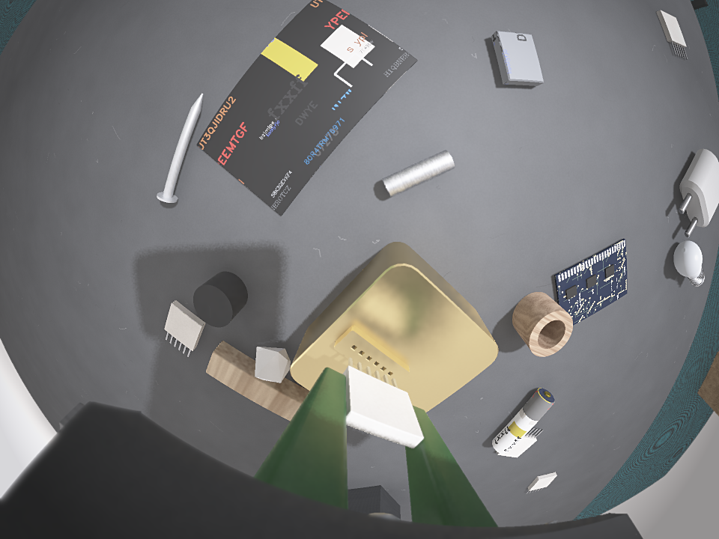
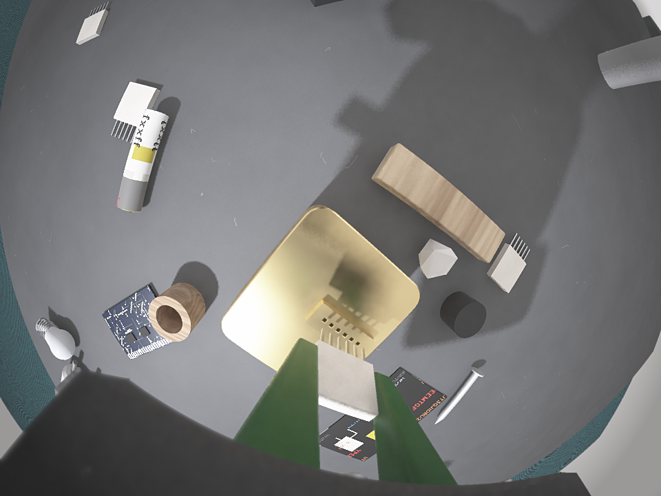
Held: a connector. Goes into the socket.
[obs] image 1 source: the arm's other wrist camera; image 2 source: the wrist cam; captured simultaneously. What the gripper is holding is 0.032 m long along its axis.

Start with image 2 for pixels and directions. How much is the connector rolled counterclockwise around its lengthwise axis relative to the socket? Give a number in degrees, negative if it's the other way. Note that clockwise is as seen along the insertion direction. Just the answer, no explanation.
10
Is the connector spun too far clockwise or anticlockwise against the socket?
anticlockwise
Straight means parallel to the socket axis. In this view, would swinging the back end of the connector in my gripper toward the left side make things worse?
Yes
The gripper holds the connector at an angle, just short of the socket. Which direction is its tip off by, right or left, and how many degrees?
Right, 9 degrees
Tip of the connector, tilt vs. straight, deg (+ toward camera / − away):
7°
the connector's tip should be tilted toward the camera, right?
no
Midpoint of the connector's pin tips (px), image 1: (372, 369)
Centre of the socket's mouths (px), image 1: (372, 361)
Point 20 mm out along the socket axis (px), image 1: (370, 401)
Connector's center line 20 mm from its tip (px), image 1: (379, 405)
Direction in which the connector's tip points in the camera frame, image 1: [-0.06, -0.19, 0.98]
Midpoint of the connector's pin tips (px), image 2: (343, 339)
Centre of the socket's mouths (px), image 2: (341, 332)
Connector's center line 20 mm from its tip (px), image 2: (343, 379)
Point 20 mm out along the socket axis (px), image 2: (349, 362)
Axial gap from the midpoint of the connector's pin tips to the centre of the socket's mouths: 4.9 mm
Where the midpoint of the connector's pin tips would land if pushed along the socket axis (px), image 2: (341, 333)
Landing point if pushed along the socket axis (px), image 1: (372, 361)
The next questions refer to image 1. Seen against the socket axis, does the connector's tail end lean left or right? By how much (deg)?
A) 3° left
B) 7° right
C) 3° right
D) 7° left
B
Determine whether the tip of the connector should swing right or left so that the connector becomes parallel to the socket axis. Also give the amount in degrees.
7° right
